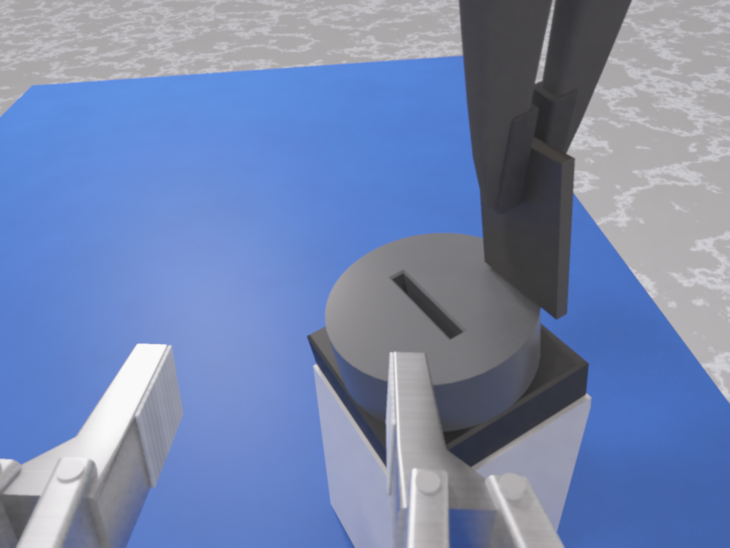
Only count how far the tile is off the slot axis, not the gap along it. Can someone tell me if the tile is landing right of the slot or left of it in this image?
It's landing right of it.
